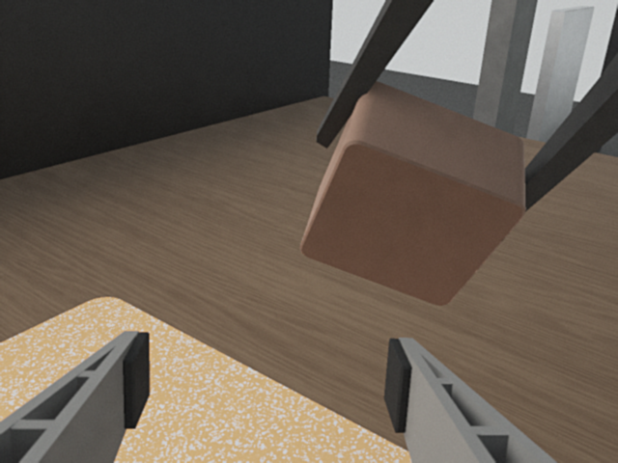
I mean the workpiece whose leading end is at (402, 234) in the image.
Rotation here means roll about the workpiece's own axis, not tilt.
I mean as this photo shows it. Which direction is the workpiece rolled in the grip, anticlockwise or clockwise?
anticlockwise
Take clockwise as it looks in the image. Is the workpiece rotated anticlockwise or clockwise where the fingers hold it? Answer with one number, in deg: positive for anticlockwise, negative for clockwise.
15
